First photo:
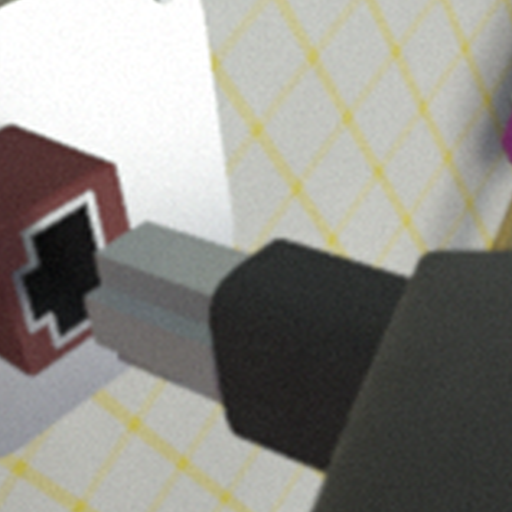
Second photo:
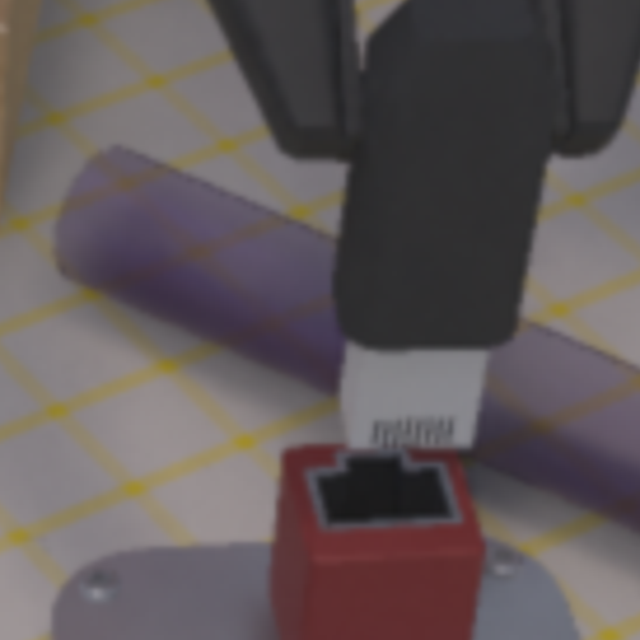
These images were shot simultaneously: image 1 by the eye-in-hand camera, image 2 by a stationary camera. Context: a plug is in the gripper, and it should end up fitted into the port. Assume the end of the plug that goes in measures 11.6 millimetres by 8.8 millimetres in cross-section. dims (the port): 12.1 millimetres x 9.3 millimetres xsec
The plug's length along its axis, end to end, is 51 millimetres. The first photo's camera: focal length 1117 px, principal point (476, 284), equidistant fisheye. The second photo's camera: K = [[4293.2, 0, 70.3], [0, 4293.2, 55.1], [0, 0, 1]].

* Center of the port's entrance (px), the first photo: (72, 270)
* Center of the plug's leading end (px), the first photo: (129, 290)
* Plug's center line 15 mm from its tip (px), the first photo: (255, 337)
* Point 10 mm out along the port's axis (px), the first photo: (137, 303)
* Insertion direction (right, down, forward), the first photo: [-0.82, -0.31, 0.47]
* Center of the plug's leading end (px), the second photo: (404, 422)
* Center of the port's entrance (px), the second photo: (383, 496)
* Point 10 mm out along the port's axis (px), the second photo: (393, 416)
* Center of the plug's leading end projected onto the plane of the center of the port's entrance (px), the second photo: (395, 495)
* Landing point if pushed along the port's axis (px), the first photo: (70, 260)
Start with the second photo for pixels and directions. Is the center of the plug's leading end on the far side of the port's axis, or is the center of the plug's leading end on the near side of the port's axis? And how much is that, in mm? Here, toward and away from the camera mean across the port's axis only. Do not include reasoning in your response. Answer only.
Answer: 0.3 mm to the far side
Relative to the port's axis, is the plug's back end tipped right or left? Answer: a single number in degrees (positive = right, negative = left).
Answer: 1
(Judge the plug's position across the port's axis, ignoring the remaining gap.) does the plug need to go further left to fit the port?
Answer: yes
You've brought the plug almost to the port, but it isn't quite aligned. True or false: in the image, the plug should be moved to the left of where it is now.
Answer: True
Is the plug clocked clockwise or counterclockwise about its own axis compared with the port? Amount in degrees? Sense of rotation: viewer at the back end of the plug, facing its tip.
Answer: 3 degrees clockwise
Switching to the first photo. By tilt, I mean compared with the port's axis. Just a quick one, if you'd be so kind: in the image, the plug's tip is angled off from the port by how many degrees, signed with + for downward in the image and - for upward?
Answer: +4°
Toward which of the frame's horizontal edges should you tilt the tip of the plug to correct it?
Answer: Toward the top edge
